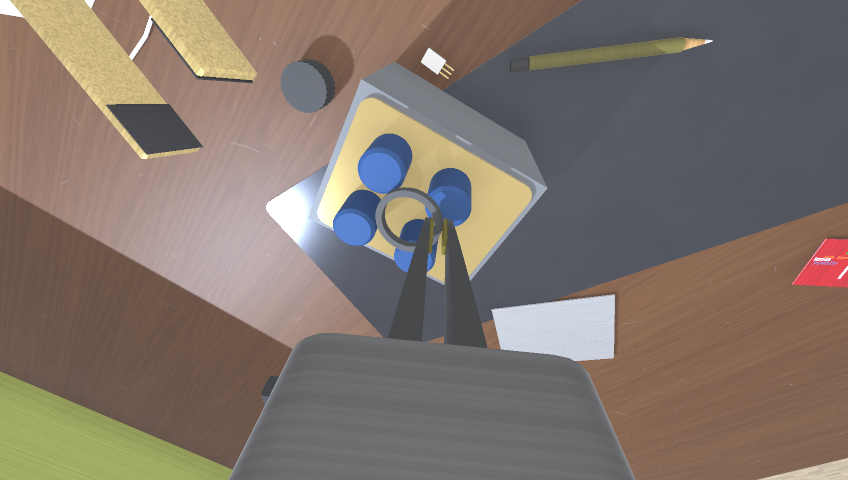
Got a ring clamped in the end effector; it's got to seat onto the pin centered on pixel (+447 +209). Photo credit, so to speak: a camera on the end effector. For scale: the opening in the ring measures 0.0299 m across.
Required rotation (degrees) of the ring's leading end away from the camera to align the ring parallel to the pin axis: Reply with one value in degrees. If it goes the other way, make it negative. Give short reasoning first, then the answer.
Leading end at x=410, y=218
10 mm back along its center line: x=404, y=227
If it were straight, that would be at x=407, y=228
The difference has a component of 0.1 px closer to the camera
At about 1.61 px/mm, that's 0.1 / 1.61 = 0.1 mm
Its tail end leans asin(0.1 / 10) = 1° that way, so its leading end points farther from the camera
Answer: -1
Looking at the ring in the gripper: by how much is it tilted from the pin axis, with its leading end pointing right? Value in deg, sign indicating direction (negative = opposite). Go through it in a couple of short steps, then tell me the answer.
Leading end at x=410, y=218
10 mm back along its center line: x=404, y=227
If it were straight, that would be at x=407, y=228
The difference has a component of 3.0 px left
At about 1.9 px/mm, that's 3.0 / 1.9 = 1.6 mm
Its tail end leans asin(1.6 / 10) = 9° that way, so its leading end points right
Answer: 9
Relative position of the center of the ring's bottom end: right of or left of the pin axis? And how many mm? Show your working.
Leading end at x=410, y=218, pin at x=447, y=209
Gap along the axis ≈ 4.7 mm
Pushed straight on, it lands at x=411, y=214
Its miss has a component of 34.4 px left
Scale that way ≈ 1.8 px/mm
Offset = 34.4 / 1.8 = 19.1 mm
Answer: 19.1 mm left
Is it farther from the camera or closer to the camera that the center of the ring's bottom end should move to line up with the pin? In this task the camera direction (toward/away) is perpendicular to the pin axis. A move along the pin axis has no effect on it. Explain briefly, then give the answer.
Leading end at x=410, y=218, pin at x=447, y=209
Gap along the axis ≈ 4.7 mm
Pushed straight on, it lands at x=411, y=214
Its miss has a component of 12.9 px farther from the camera
Scale that way ≈ 1.59 px/mm
Offset = 12.9 / 1.59 = 8.1 mm
Answer: closer
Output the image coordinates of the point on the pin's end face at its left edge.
x=428, y=205
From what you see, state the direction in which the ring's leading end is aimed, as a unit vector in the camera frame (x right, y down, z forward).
[0.26, -0.50, 0.83]
